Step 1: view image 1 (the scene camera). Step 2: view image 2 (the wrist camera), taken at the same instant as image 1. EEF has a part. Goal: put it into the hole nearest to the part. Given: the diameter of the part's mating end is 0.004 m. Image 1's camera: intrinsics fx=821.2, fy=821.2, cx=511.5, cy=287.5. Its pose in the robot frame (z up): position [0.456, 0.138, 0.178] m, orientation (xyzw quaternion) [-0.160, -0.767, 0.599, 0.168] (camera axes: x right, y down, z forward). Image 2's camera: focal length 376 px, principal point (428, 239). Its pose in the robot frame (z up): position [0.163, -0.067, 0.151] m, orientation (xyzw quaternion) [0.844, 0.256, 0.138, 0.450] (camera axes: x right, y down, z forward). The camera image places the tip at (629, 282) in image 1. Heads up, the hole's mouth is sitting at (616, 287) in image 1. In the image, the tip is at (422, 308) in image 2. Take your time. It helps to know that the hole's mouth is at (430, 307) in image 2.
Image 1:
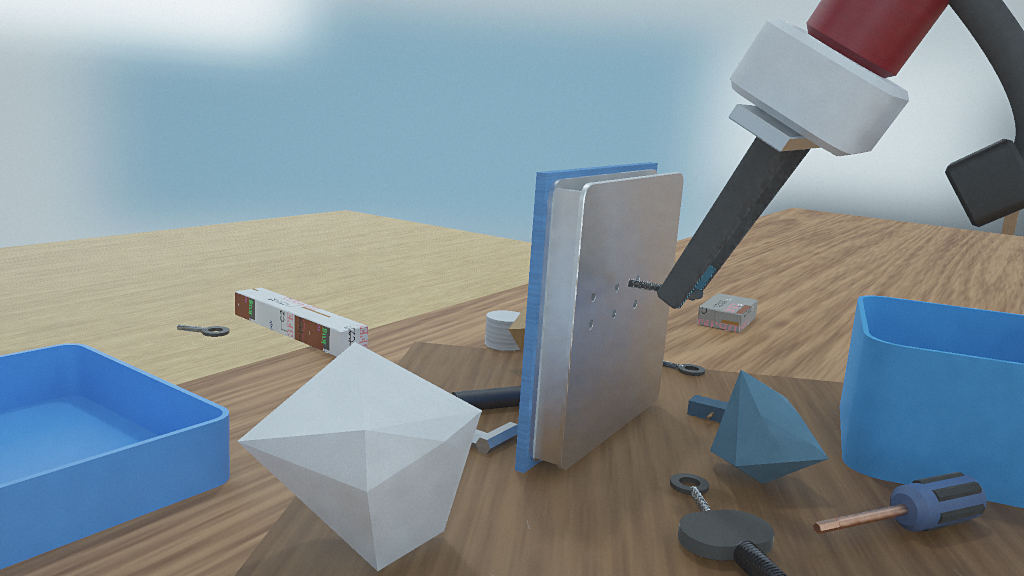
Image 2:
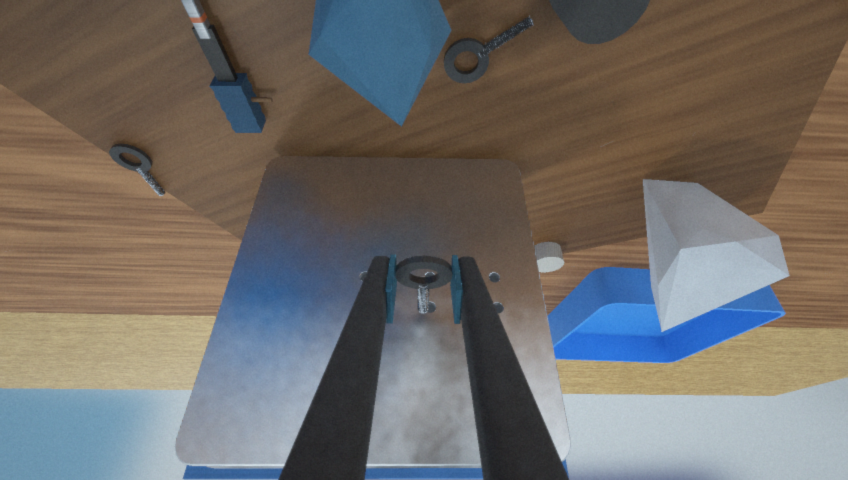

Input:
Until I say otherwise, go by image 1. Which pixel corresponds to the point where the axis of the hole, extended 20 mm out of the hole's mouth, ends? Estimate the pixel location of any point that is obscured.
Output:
(656, 295)
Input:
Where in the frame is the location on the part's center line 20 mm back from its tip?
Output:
(669, 290)
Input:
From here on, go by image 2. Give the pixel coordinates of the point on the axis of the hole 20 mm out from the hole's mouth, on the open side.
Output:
(431, 282)
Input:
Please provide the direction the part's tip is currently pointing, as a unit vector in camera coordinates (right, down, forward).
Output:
[-0.02, 0.56, 0.83]
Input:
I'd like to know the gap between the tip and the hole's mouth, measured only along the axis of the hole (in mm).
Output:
5
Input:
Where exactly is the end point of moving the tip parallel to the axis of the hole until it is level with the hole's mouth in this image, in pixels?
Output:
(422, 314)
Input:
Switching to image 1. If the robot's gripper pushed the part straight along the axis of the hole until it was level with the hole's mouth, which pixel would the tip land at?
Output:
(619, 280)
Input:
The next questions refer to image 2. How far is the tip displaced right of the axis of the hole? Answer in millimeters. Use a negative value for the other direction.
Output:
-3
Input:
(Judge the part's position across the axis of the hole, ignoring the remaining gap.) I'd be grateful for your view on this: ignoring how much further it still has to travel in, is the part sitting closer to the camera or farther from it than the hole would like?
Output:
closer
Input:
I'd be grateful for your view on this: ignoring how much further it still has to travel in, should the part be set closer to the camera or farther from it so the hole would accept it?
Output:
farther
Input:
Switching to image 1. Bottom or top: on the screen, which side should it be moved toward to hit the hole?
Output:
bottom
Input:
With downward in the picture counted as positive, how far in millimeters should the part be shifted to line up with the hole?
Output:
+3 mm
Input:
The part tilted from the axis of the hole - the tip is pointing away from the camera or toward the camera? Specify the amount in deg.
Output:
0.0 degrees
